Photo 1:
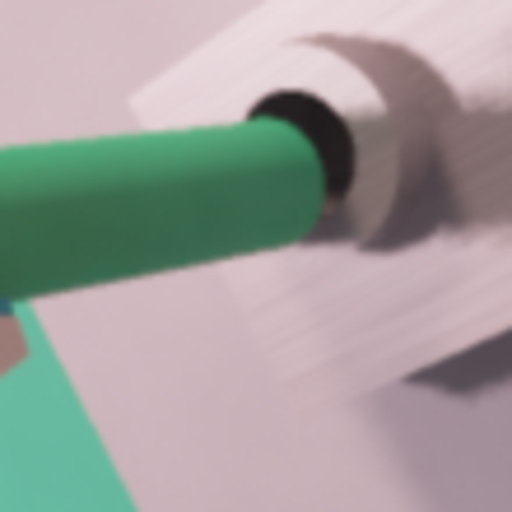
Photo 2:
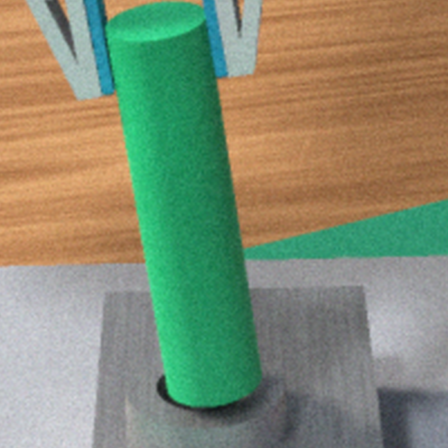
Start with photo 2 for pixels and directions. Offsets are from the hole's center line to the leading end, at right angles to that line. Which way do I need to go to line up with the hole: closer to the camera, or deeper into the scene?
Deeper into the scene.

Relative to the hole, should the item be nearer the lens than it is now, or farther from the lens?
Farther

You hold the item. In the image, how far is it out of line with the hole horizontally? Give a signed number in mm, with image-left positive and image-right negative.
-1.6 mm

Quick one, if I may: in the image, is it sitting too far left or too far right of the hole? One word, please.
right

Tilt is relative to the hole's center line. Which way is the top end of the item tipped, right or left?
It's tipped left.
